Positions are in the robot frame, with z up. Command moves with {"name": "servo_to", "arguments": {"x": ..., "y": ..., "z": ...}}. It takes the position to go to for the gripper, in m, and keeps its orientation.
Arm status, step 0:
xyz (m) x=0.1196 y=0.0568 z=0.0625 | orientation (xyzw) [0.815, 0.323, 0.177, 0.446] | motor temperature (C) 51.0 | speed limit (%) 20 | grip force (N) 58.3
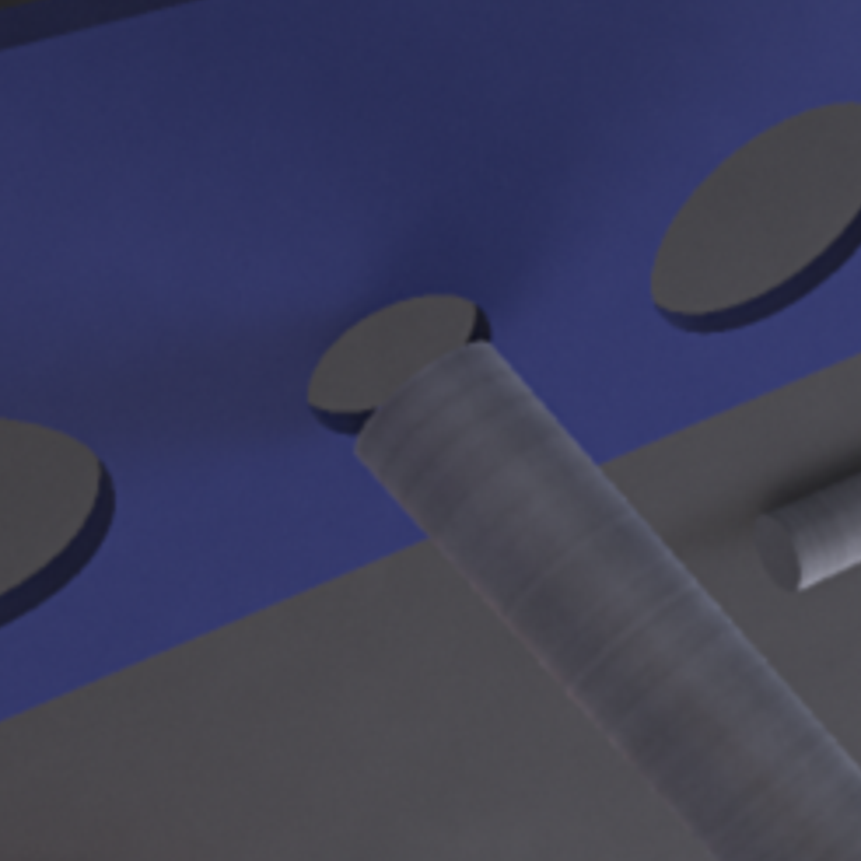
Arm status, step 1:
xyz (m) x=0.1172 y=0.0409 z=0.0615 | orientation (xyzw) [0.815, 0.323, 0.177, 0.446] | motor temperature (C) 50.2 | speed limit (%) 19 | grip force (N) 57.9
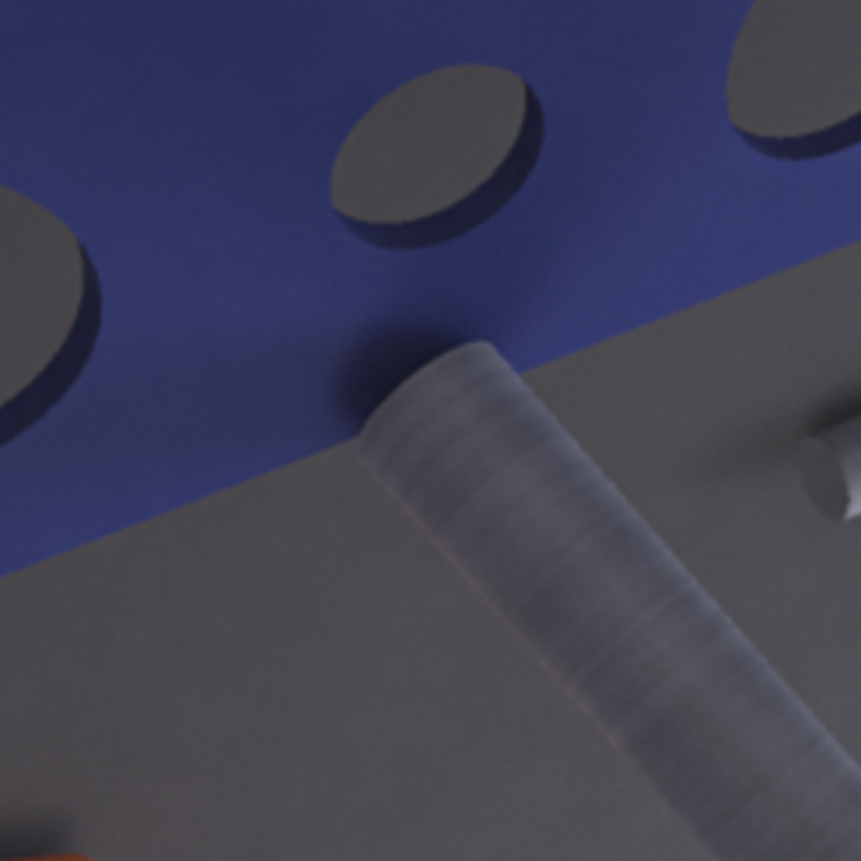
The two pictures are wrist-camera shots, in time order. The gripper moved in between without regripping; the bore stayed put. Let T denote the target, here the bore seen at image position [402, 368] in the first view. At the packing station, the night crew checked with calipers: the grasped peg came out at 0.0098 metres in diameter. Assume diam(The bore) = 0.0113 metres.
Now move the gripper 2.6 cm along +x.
{"name": "servo_to", "arguments": {"x": 0.1432, "y": 0.0409, "z": 0.0615}}
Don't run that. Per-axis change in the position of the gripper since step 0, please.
x=-0.0024 y=-0.0159 z=-0.0010
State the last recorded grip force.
57.9 N
